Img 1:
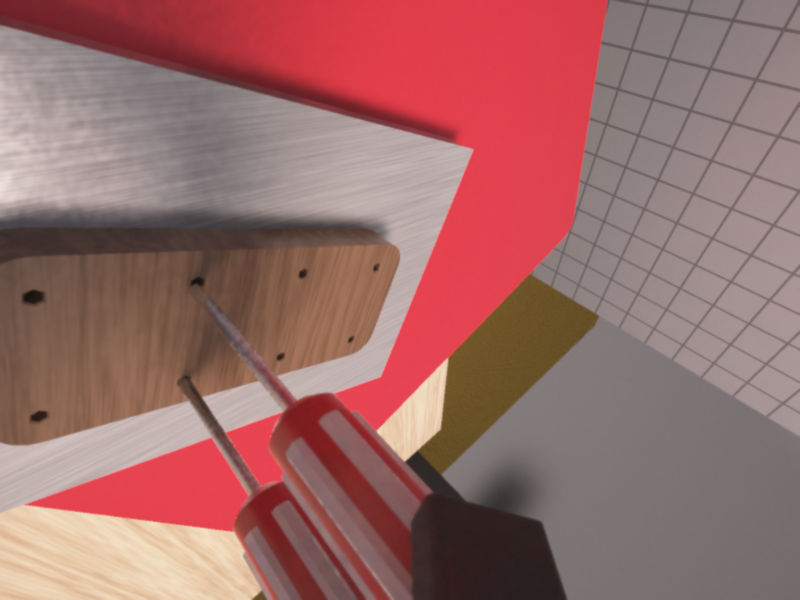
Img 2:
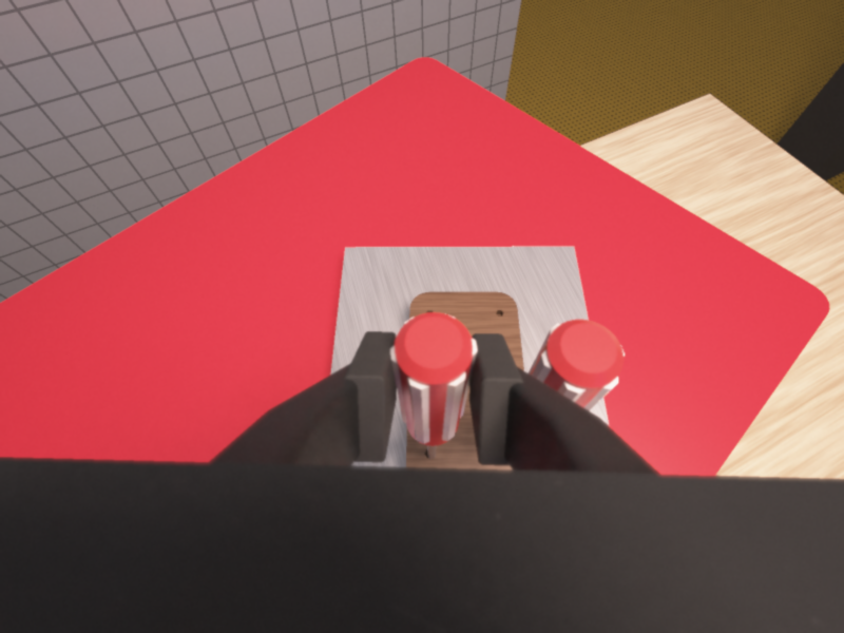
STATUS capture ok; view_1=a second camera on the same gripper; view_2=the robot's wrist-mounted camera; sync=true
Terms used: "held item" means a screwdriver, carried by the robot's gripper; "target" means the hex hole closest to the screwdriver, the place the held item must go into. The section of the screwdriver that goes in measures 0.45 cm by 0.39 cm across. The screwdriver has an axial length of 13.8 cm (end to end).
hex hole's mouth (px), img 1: (198, 283)
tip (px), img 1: (195, 288)
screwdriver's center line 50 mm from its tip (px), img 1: (271, 382)
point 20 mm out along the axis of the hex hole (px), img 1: (225, 315)
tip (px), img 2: (431, 455)
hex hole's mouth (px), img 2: (429, 453)
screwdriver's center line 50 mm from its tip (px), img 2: (432, 430)
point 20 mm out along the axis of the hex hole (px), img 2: (429, 444)
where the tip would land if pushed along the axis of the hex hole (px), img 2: (431, 456)
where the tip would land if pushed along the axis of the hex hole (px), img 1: (193, 286)

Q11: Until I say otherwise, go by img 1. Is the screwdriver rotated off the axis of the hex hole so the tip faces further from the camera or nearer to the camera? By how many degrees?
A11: 0°

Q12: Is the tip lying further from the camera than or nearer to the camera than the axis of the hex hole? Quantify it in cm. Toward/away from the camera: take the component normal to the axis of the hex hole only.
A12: 0.00 cm

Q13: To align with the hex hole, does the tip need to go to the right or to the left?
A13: right

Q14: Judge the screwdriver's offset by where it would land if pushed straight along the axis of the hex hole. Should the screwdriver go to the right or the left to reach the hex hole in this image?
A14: The right

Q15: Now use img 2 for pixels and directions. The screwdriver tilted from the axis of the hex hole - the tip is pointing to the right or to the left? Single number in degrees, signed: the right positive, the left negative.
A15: 0
